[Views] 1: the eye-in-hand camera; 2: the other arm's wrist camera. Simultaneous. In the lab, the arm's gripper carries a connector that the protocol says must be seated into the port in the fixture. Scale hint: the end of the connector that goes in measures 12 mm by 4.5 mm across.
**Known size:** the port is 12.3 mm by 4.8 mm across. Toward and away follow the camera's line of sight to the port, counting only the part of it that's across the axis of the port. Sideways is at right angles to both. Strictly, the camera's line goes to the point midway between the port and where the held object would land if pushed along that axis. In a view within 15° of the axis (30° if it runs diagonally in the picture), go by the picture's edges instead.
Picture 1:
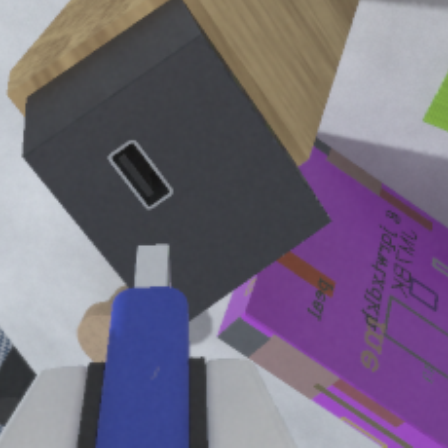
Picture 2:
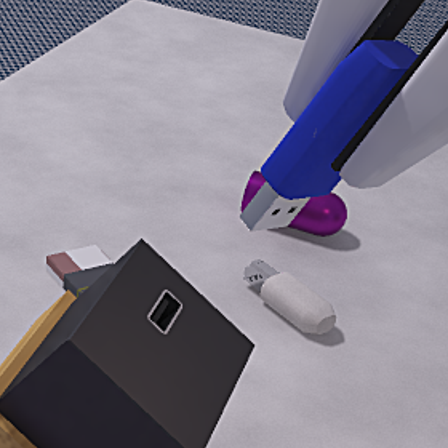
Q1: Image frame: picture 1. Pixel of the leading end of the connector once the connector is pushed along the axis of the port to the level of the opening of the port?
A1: (133, 175)
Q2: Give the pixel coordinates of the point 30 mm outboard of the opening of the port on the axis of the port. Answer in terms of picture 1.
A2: (160, 262)
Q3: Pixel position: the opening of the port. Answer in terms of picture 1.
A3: (140, 174)
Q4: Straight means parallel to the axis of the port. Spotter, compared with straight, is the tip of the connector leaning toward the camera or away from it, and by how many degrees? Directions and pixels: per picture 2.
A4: Away from the camera, 2°
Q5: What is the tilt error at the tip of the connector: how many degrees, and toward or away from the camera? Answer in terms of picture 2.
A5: 2° away from the camera
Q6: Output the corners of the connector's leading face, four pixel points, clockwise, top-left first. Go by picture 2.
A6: (238, 216), (275, 211), (287, 226), (250, 232)
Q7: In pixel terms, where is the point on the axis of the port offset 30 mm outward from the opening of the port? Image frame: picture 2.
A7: (252, 238)
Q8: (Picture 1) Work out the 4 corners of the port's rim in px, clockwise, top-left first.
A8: (110, 157), (132, 141), (170, 191), (149, 207)
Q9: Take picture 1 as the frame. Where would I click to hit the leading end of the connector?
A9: (155, 279)
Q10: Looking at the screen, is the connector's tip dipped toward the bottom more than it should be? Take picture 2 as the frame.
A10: Yes
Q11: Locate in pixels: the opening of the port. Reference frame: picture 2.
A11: (165, 311)
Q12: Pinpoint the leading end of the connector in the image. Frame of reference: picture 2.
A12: (263, 221)
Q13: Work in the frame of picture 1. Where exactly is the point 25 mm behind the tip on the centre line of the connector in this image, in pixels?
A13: (148, 417)
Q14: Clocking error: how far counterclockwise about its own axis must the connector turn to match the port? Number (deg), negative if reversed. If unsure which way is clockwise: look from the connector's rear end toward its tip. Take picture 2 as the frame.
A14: 31
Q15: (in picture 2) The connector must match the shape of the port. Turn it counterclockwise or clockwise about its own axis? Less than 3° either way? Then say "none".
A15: Counterclockwise
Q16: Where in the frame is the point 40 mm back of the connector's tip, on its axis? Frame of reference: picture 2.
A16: (376, 78)
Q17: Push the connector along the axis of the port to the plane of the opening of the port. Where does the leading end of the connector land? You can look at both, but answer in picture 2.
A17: (162, 306)
